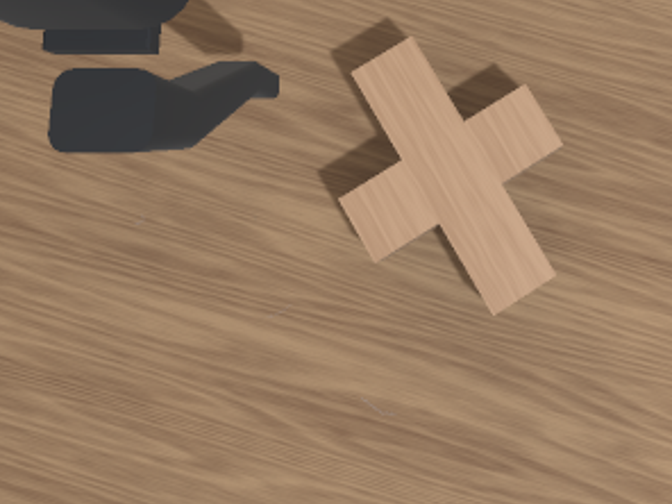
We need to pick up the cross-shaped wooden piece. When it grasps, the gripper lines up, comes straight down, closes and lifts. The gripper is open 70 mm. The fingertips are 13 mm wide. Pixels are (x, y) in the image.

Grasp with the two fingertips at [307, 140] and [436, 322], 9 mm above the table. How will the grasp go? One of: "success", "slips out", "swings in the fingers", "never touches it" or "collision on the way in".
success
